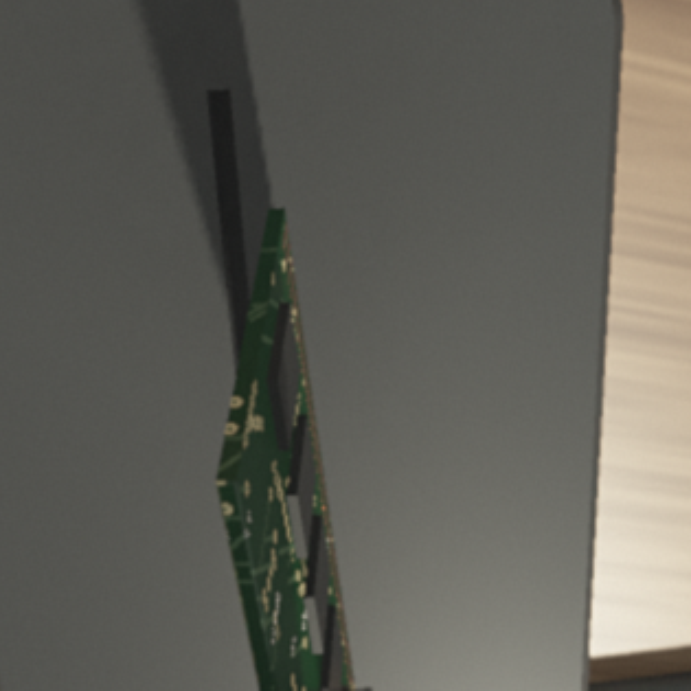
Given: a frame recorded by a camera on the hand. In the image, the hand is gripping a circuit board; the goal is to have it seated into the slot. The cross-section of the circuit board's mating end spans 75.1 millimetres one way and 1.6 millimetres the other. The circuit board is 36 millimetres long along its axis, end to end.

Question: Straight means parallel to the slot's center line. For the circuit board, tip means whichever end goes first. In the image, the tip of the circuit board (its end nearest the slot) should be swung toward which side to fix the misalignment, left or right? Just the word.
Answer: left
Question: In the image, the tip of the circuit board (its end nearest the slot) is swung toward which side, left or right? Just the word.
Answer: right
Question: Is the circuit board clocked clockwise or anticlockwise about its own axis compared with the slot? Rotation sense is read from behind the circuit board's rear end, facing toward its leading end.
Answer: anticlockwise
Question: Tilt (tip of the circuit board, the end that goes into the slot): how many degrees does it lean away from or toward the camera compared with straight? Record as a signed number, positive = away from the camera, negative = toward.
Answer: -6°
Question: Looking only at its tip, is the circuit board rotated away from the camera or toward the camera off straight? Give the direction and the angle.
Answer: Toward the camera, 6°
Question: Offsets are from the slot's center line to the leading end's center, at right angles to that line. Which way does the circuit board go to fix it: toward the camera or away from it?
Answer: Toward the camera, 7.9 mm.
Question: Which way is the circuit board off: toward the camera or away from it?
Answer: Away from the camera, 7.9 mm.
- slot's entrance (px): [248, 399]
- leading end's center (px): [318, 482]
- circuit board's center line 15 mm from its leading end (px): [307, 590]
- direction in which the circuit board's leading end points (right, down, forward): [-0.03, -0.54, 0.84]
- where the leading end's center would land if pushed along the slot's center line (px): [317, 453]
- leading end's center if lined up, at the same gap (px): [246, 427]
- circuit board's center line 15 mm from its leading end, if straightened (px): [320, 580]
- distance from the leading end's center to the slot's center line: 11.2 mm
